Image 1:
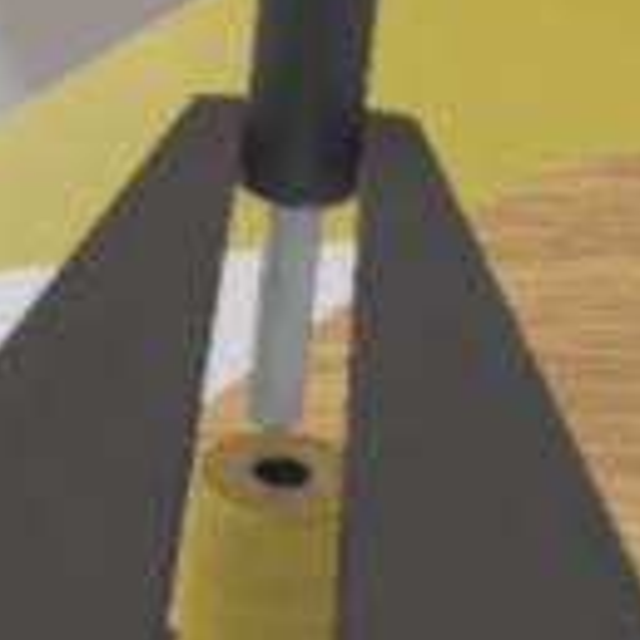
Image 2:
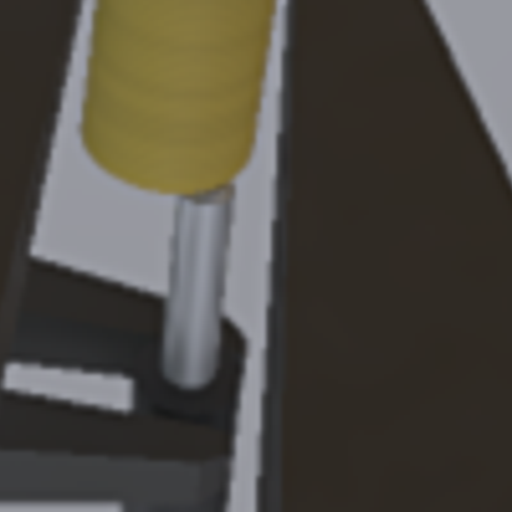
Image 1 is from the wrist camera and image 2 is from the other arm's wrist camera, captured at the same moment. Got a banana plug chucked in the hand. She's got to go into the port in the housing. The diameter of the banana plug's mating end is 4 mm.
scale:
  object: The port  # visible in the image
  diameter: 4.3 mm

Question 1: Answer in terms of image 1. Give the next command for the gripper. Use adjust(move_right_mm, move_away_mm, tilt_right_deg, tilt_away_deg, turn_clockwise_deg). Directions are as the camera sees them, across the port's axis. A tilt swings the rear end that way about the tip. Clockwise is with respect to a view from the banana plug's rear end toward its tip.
adjust(1.0, -3.2, 0, -2, 0)
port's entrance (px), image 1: (282, 472)
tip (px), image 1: (272, 422)
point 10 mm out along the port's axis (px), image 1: (296, 344)
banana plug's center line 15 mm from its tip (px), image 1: (293, 225)
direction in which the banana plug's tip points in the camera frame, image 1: [-0.10, 0.95, 0.31]
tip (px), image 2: (207, 179)
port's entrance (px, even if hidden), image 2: (166, 139)
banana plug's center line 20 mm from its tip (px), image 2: (185, 393)
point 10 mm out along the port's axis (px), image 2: (152, 249)
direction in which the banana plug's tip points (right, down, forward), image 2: [0.07, -0.86, -0.50]
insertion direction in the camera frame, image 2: [0.10, -0.86, -0.50]
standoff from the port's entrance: 2.0 mm
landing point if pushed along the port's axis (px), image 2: (210, 157)
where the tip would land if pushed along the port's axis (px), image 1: (270, 447)
